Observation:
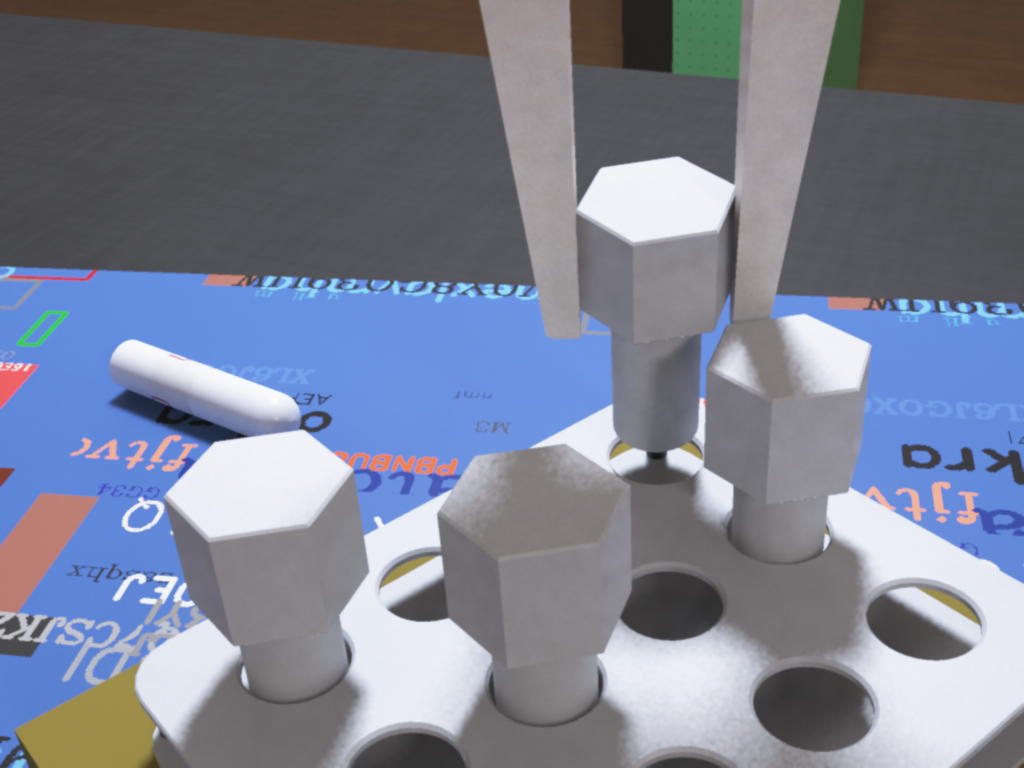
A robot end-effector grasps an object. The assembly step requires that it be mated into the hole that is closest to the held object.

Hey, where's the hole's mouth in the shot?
[656, 454]
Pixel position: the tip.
[655, 422]
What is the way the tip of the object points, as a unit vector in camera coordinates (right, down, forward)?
[0.07, 0.76, 0.65]
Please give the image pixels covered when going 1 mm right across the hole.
4.7
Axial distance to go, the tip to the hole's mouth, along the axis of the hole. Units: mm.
7.6 mm
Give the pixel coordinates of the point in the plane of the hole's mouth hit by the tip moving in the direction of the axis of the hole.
[655, 451]
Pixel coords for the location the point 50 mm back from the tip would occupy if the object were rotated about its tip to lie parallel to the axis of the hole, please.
[655, 207]
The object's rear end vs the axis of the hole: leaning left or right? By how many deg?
0 degrees
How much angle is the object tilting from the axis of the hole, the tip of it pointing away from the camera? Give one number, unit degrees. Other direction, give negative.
+7
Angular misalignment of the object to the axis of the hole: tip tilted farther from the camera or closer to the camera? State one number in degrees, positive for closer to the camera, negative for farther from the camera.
-7
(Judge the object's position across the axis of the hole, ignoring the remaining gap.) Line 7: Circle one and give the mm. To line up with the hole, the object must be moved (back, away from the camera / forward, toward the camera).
Forward, toward the camera, 0.8 mm
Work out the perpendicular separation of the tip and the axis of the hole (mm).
0.8 mm
